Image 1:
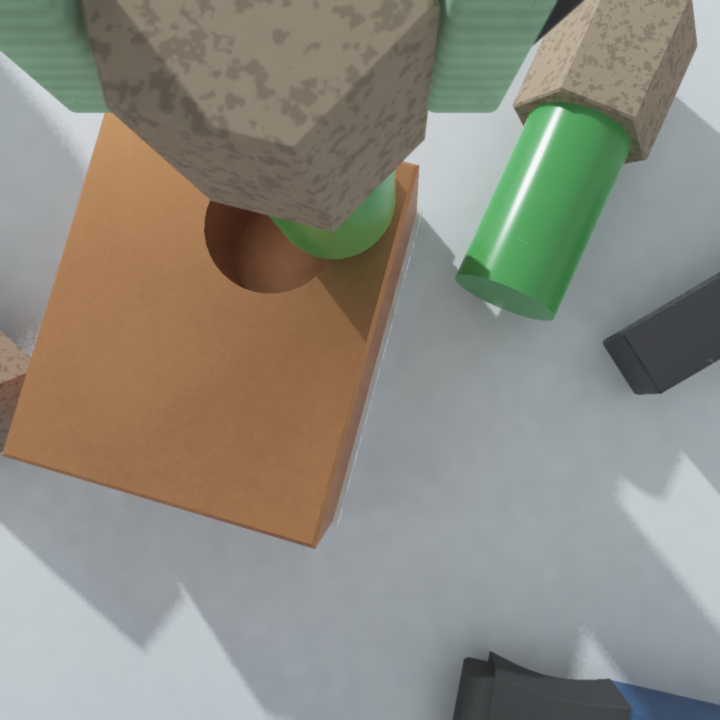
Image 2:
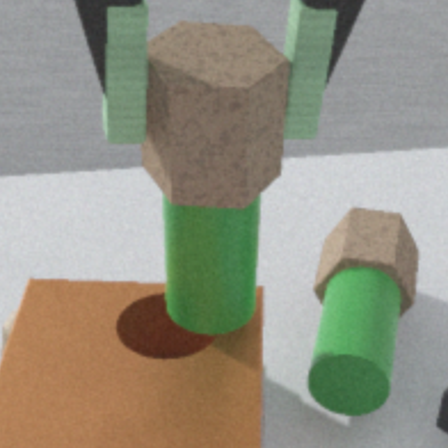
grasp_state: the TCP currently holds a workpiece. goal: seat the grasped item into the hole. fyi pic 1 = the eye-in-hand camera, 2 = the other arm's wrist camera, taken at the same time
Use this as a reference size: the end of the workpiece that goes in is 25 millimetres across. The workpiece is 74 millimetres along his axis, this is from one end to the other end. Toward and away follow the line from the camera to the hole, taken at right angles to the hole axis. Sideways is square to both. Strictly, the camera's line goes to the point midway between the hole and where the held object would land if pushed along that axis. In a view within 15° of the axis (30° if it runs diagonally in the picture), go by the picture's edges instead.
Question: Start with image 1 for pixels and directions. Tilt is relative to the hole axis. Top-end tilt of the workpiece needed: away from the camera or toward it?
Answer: The top end needs tilting 3° away from the camera.
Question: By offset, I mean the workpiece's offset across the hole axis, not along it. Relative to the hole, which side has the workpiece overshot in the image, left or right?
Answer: Right
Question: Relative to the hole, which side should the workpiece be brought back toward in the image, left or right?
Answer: Left
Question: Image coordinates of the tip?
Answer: (334, 197)
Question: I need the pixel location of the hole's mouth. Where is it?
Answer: (271, 225)
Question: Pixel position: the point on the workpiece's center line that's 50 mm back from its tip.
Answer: (292, 88)
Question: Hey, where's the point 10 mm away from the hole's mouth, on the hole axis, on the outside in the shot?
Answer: (260, 210)
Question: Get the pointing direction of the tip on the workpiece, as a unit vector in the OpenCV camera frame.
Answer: [0.06, 0.01, 1.00]
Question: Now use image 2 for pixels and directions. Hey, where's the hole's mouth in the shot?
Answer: (168, 324)
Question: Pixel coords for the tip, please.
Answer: (211, 303)
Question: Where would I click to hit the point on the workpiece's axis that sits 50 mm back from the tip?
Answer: (212, 148)
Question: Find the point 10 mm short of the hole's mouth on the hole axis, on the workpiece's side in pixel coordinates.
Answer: (166, 296)
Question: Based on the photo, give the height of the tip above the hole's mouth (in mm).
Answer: 1 mm
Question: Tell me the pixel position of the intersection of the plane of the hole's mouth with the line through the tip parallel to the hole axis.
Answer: (211, 307)
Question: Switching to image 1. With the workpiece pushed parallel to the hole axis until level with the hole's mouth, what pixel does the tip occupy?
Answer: (334, 199)
